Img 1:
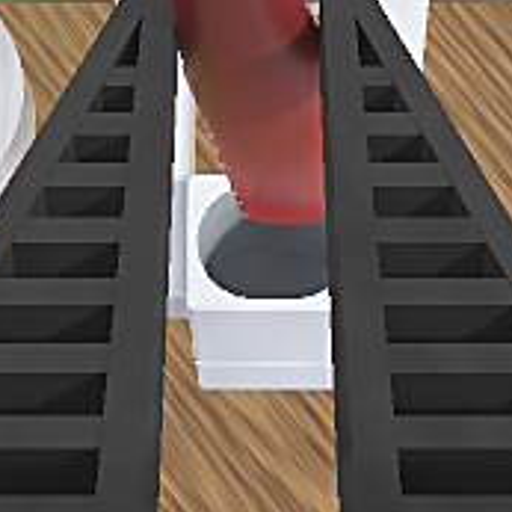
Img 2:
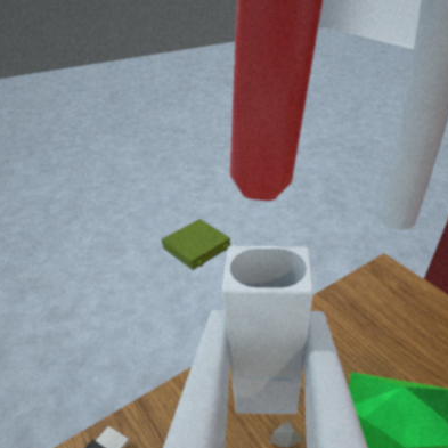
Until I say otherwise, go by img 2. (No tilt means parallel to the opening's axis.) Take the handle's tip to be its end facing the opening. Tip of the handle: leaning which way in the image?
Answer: Left
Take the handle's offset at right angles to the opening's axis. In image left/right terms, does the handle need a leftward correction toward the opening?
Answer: No
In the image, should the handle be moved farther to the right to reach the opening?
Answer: Yes
